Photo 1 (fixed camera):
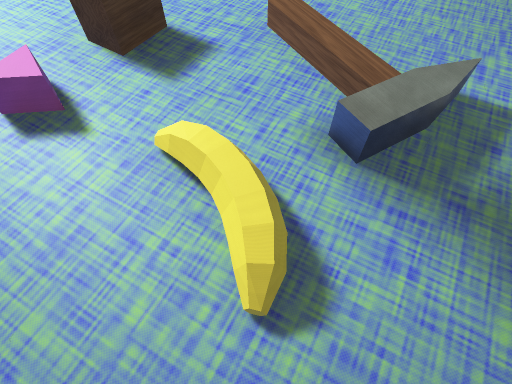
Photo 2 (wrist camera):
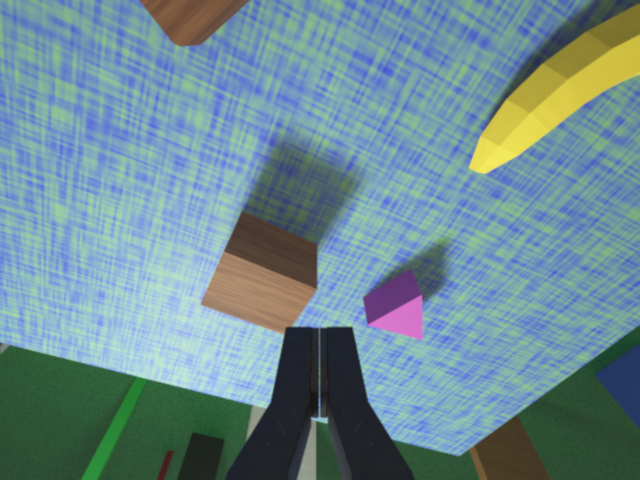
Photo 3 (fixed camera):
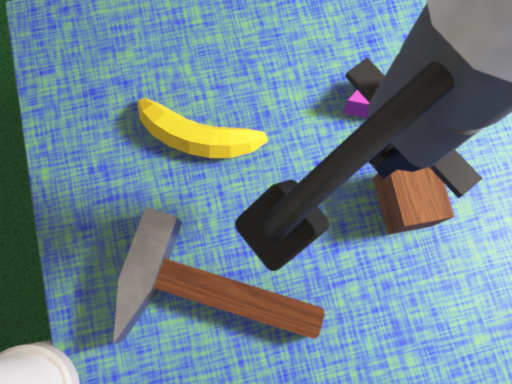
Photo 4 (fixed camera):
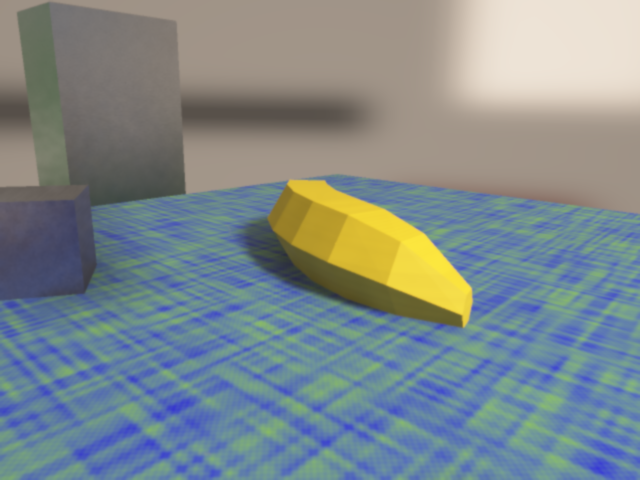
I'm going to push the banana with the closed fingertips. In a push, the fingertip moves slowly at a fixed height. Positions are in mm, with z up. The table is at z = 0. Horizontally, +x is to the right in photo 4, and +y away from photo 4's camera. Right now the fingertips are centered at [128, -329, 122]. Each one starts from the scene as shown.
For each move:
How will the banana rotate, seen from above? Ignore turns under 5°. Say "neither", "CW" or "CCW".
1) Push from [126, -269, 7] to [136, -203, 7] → CCW
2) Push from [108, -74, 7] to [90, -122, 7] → CCW
